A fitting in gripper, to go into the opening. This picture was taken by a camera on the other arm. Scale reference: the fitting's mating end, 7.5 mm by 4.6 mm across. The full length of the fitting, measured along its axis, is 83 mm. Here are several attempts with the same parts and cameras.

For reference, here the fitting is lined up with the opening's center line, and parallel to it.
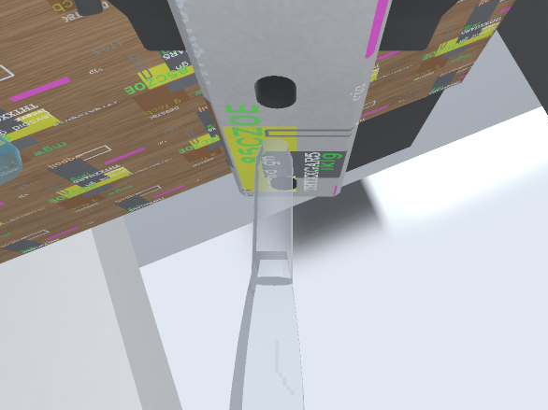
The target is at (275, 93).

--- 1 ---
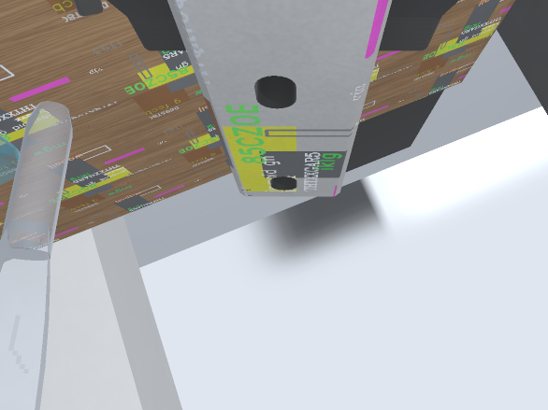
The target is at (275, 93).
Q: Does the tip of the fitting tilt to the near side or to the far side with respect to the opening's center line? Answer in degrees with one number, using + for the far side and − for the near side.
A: 0.0
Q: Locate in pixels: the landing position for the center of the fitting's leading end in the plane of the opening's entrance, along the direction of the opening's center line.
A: (62, 70)

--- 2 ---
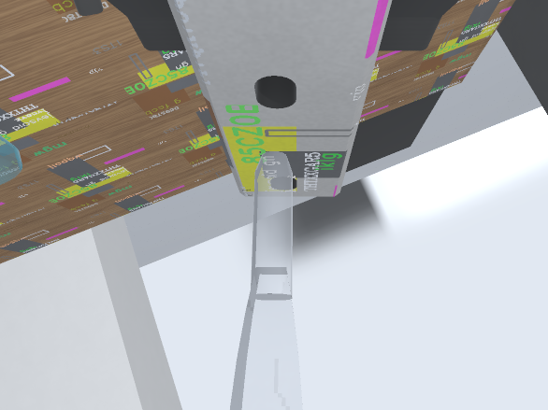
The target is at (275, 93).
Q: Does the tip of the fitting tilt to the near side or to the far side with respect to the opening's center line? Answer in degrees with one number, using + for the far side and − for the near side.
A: 0.2
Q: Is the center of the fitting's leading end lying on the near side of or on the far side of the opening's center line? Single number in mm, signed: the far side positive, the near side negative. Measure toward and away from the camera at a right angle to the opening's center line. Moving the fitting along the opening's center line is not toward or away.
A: 0.0
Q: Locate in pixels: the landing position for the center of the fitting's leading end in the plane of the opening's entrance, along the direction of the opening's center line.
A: (275, 93)

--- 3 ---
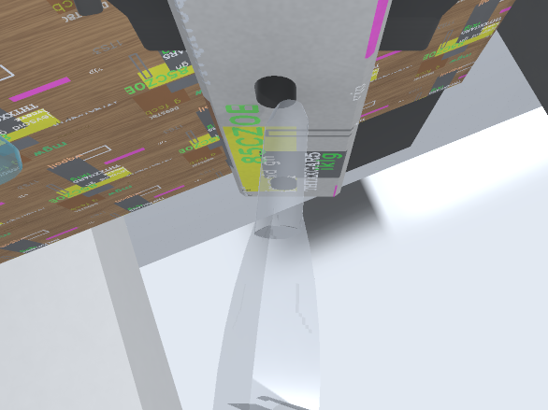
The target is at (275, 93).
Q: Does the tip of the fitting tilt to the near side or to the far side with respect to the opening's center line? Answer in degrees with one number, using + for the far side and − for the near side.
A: 0.2
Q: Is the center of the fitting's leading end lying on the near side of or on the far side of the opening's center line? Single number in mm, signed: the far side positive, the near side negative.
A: 0.8
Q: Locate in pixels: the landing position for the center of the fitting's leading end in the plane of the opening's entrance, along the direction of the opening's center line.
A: (287, 96)

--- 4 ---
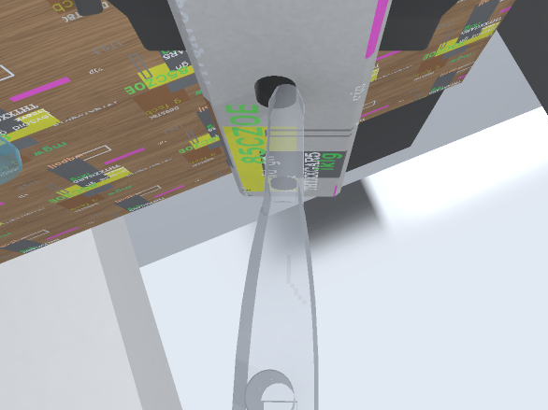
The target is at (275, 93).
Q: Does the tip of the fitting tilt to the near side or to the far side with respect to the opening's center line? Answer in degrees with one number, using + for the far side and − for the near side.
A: 7.0
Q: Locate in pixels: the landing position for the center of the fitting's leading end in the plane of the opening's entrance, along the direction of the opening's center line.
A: (286, 93)

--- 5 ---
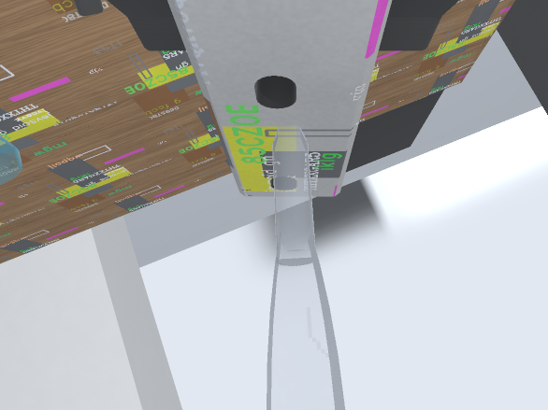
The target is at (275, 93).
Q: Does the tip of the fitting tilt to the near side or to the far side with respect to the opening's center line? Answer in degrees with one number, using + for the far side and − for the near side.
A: 4.2
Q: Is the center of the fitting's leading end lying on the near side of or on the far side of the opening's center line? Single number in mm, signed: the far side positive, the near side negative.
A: 1.9
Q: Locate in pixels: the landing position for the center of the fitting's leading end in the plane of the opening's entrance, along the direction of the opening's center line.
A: (289, 100)

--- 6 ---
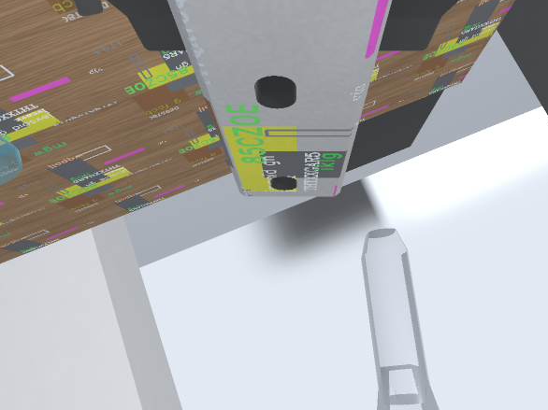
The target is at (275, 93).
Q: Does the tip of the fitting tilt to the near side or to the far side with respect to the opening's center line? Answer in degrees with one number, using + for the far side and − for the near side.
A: -1.6
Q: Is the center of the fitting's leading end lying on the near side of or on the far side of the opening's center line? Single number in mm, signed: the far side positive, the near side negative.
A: -2.6
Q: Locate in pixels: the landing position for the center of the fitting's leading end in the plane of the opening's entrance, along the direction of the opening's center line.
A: (370, 79)

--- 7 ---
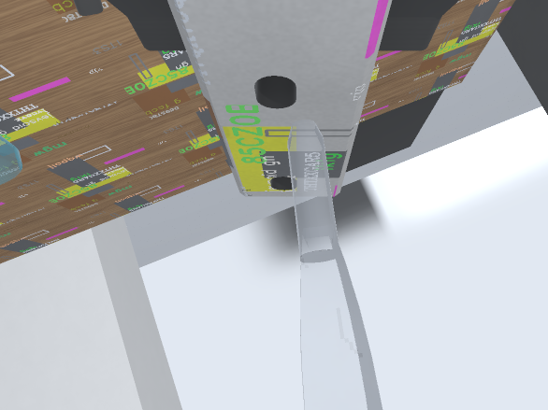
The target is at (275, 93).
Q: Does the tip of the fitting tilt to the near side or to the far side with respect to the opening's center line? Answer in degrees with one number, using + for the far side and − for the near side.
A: 0.6
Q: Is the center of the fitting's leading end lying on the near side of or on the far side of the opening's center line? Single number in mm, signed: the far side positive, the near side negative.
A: 0.6
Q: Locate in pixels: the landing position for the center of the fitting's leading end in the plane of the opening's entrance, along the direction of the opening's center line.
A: (303, 95)
